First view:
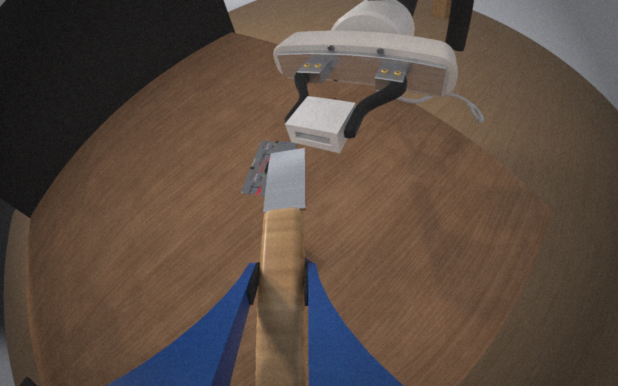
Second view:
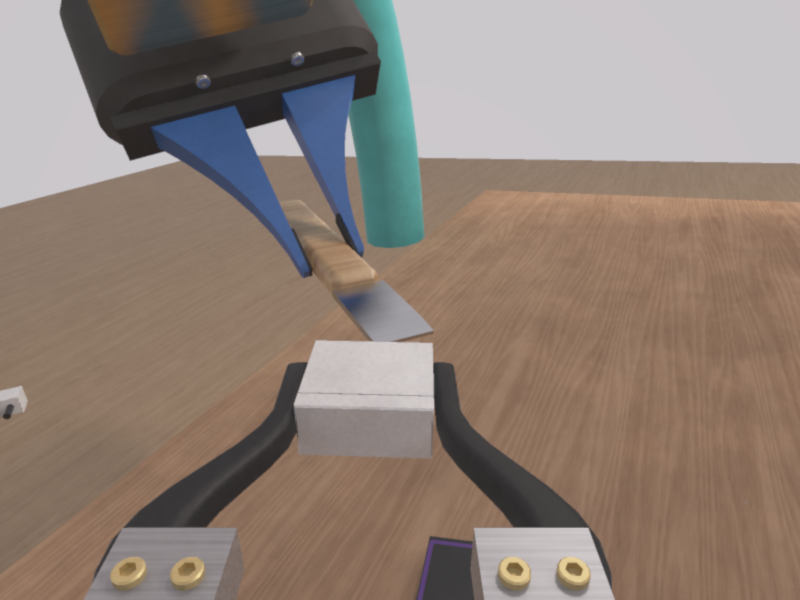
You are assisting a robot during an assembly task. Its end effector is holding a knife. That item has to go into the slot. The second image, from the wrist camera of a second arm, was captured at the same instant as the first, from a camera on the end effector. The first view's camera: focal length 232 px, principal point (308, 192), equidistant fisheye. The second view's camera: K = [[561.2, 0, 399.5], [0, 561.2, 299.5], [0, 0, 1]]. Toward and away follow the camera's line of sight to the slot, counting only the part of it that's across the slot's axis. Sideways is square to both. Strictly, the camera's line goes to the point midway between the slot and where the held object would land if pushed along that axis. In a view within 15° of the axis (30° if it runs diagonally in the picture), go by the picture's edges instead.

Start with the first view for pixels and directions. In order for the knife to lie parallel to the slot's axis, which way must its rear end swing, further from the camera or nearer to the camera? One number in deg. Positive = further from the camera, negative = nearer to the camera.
18.1
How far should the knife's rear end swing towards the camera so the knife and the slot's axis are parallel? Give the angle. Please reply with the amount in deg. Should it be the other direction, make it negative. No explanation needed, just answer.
-18.1
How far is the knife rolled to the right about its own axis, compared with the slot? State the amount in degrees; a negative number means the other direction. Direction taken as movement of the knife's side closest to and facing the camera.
0.0
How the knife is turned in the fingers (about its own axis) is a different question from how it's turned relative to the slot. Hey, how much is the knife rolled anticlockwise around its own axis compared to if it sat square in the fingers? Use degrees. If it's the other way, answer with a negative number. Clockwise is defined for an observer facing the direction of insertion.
10.2
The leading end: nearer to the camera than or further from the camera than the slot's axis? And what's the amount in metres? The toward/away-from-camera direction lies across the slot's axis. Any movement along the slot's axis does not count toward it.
0.0037 m further
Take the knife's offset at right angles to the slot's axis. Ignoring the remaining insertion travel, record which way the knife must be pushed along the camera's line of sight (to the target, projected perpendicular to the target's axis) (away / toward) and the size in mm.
Toward, 3.7 mm
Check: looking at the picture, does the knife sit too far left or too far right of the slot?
Too far left
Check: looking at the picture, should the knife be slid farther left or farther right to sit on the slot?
Farther right
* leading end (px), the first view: (287, 151)
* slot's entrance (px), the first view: (312, 138)
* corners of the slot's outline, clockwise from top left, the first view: (294, 131), (329, 138), (330, 145), (296, 137)
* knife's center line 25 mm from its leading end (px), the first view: (285, 195)
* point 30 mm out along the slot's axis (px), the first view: (280, 187)
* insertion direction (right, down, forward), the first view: [0.45, -0.79, 0.42]
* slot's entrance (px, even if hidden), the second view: (374, 364)
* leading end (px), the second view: (405, 339)
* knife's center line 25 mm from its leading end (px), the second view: (367, 298)
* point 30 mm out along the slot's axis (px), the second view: (383, 306)
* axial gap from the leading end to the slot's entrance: 0.0114 m
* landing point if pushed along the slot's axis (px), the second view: (404, 363)
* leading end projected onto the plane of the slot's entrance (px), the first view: (299, 135)
